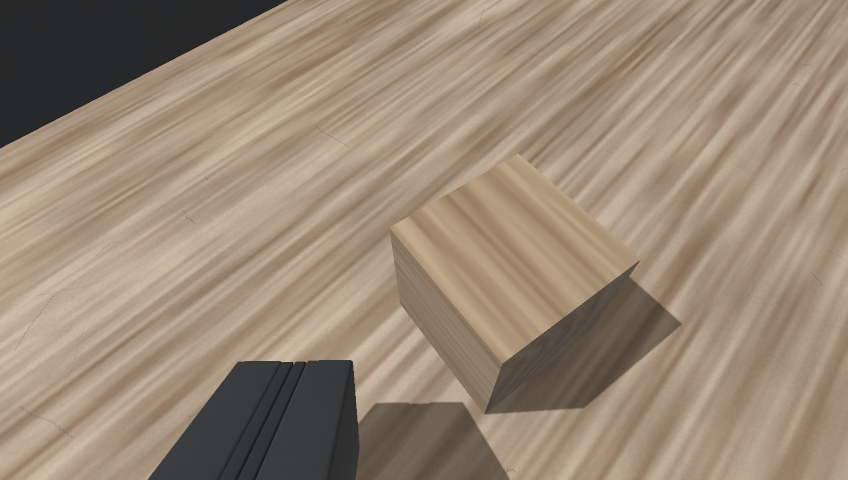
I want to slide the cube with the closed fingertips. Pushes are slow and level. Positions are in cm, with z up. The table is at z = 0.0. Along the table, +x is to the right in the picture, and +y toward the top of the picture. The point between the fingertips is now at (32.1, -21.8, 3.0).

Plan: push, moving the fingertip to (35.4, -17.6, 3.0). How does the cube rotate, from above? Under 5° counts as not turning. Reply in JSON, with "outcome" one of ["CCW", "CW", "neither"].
{"outcome": "CW"}

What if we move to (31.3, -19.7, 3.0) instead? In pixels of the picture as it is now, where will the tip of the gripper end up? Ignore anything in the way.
(278, 317)

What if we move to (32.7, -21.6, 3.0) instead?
(326, 396)
